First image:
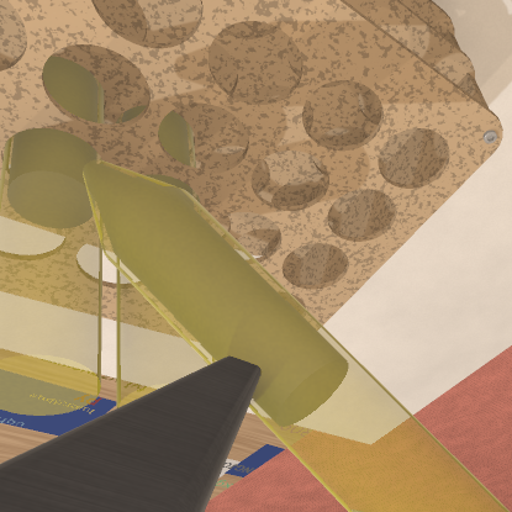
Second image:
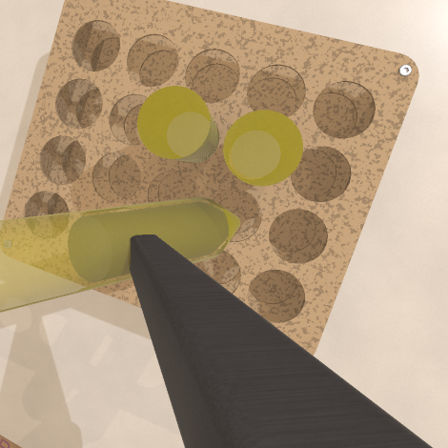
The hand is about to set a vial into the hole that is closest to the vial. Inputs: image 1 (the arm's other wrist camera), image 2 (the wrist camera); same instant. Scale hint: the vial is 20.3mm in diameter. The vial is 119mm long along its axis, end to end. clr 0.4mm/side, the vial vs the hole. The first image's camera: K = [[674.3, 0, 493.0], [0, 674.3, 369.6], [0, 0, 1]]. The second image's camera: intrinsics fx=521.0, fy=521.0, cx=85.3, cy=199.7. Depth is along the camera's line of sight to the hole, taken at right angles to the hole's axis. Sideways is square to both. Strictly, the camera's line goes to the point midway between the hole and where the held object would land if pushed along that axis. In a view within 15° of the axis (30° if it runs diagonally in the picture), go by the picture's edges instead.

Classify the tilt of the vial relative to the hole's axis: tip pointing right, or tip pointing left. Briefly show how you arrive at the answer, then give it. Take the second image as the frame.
Tip at (233, 222)
50 mm back along its center line: (132, 241)
If it were straight, that would be at (232, 241)
The difference has a component of 103.0 px left
At about 3.82 px/mm, that's 103.0 / 3.82 = 27.0 mm
Its rear end leans asin(27.0 / 50) = 33° that way, so its tip points right
Answer: right
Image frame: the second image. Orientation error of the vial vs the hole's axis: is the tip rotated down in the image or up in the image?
up
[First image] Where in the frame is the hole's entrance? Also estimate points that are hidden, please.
(98, 89)
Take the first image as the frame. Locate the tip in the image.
(94, 169)
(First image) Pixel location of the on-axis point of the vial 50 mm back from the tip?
(256, 334)
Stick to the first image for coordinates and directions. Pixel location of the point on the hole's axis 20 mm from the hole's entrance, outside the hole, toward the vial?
(96, 145)
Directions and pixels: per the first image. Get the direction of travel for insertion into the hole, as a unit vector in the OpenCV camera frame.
[-0.29, -0.81, 0.52]
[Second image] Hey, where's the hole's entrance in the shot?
(233, 215)
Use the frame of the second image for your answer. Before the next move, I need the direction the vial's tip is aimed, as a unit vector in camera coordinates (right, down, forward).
[0.75, -0.08, 0.65]
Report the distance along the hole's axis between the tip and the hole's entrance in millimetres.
28.0 mm
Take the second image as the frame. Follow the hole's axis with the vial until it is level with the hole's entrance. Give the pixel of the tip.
(234, 215)
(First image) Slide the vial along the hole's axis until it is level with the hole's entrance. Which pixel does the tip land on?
(96, 88)
